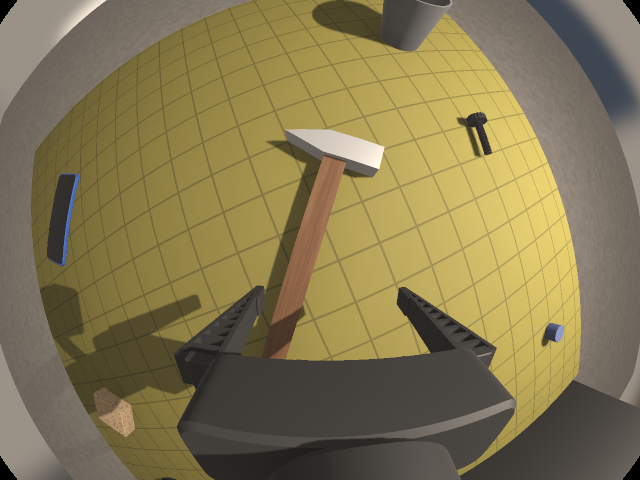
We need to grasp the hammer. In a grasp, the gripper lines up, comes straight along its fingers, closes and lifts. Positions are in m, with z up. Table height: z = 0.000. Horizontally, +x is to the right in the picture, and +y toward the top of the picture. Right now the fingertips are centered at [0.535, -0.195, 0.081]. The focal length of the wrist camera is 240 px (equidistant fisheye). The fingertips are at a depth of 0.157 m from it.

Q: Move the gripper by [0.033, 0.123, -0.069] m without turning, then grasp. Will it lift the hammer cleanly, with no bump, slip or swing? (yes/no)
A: yes
